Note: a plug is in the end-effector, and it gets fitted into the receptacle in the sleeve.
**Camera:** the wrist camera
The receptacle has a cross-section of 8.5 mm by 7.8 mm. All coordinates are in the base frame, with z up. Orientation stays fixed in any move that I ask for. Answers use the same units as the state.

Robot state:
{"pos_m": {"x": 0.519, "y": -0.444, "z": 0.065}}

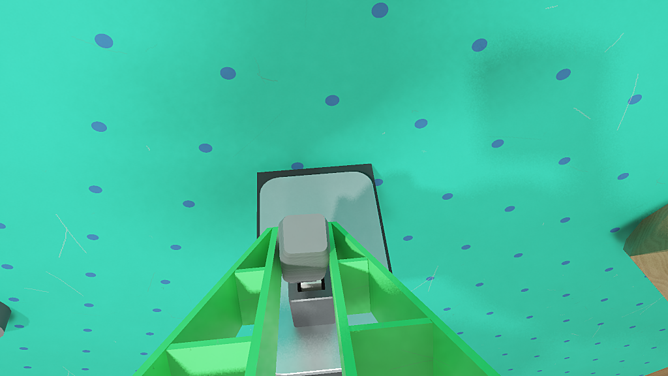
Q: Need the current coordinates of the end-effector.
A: {"x": 0.519, "y": -0.444, "z": 0.065}
